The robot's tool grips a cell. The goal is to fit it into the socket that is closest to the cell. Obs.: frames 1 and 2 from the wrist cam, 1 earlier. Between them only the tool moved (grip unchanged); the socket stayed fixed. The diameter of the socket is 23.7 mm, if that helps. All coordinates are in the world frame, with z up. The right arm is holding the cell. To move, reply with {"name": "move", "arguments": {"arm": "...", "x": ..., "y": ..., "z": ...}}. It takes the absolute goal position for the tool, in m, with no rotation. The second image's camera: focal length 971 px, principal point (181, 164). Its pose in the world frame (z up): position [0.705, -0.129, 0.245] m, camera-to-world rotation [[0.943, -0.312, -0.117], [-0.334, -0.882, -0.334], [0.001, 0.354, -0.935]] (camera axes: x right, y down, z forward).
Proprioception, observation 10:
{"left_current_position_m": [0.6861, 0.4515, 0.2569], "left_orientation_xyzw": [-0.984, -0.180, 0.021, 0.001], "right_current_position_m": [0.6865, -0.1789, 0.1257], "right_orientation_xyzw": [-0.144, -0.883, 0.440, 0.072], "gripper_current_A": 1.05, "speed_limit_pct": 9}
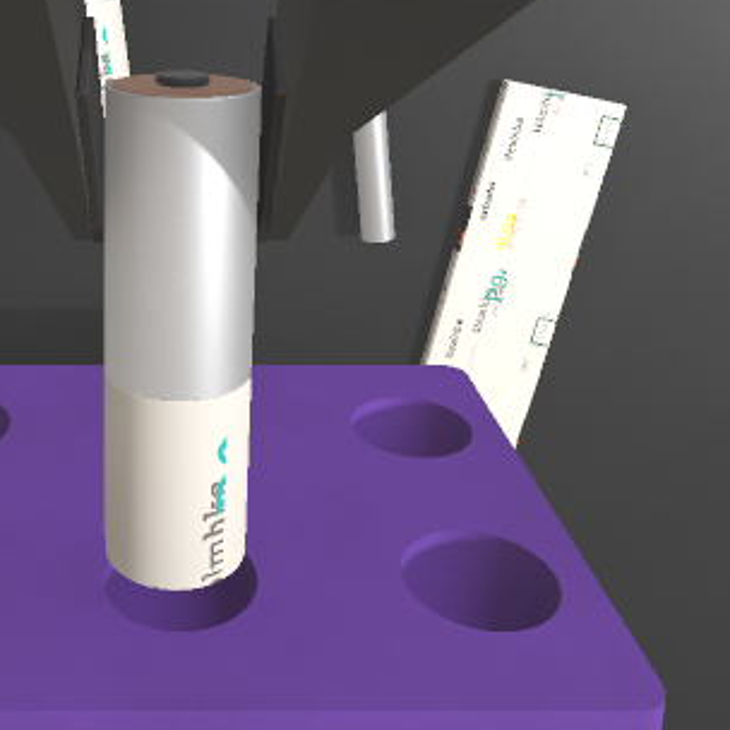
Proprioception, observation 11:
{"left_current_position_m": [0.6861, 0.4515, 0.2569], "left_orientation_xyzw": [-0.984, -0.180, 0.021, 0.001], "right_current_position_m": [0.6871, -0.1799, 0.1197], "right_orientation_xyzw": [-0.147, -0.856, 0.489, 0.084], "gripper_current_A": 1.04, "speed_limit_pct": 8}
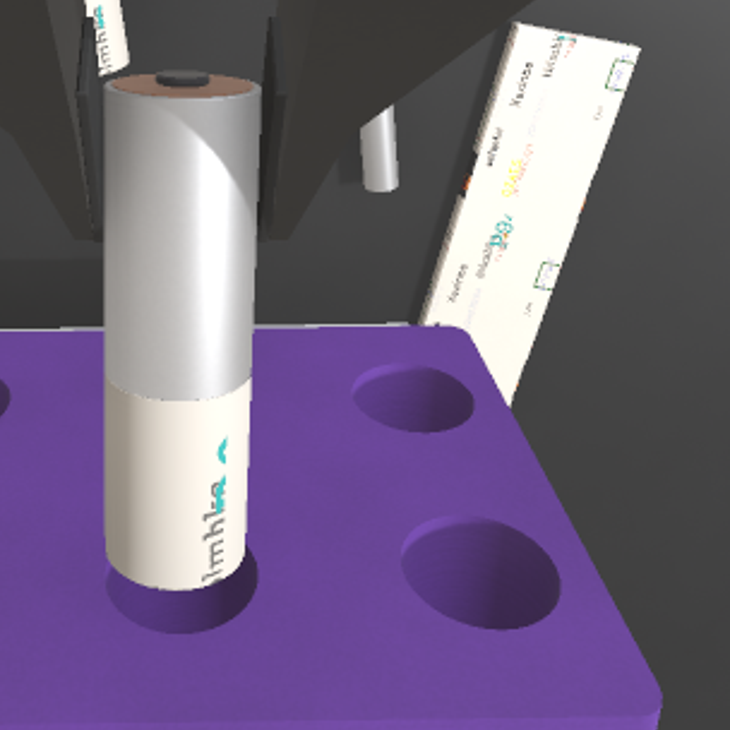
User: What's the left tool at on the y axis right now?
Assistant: 0.4515
